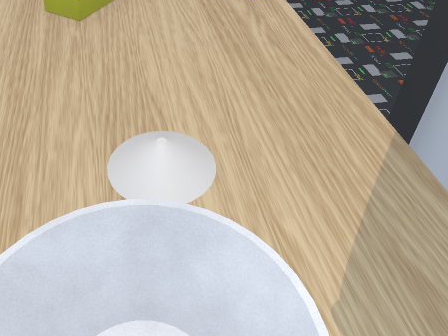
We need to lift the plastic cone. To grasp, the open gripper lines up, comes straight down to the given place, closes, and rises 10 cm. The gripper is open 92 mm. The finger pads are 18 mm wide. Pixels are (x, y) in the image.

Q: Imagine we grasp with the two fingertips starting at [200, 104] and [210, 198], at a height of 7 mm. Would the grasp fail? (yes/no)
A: yes
